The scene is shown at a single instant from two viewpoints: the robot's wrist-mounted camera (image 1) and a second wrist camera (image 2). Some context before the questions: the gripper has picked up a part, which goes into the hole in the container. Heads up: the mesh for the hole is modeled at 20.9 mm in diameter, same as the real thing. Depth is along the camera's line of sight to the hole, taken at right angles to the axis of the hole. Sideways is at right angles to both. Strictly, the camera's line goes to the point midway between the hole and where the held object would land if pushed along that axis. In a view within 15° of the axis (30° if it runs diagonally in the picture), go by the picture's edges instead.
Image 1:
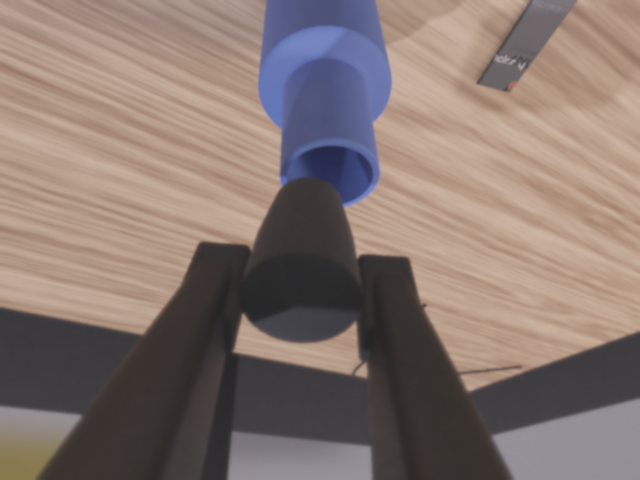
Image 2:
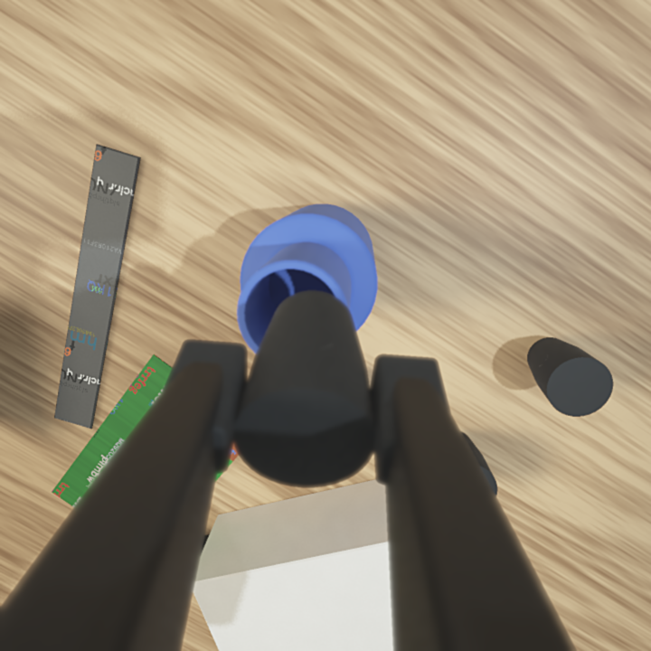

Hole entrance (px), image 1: (329, 178)
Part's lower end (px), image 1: (308, 207)
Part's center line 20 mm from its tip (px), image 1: (303, 262)
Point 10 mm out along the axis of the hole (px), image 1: (331, 210)
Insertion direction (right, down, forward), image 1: [-0.02, -0.80, 0.60]
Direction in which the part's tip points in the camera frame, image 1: [0.02, -0.57, 0.82]
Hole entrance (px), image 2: (292, 316)
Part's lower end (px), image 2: (313, 325)
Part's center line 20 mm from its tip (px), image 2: (308, 393)
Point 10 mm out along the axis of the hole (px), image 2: (285, 329)
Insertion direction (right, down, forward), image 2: [0.07, -0.28, 0.96]
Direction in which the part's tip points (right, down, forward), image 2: [0.02, -0.57, 0.82]
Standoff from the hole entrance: 9 mm
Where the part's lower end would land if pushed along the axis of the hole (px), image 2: (316, 314)
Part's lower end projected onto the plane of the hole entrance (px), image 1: (307, 180)
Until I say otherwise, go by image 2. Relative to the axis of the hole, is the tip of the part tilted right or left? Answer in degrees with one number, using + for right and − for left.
-9
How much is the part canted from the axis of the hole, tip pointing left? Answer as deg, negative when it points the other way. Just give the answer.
+9
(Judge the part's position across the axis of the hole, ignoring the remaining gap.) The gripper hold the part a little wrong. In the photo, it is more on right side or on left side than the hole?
Right side
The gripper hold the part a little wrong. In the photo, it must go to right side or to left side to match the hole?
Left side
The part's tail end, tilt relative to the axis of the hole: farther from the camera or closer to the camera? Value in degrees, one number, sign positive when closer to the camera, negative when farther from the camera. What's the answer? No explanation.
-16
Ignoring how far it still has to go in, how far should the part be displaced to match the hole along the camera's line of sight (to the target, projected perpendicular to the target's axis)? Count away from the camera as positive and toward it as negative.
+3 mm
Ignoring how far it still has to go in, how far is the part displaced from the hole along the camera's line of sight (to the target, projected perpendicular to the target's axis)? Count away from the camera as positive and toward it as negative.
-3 mm
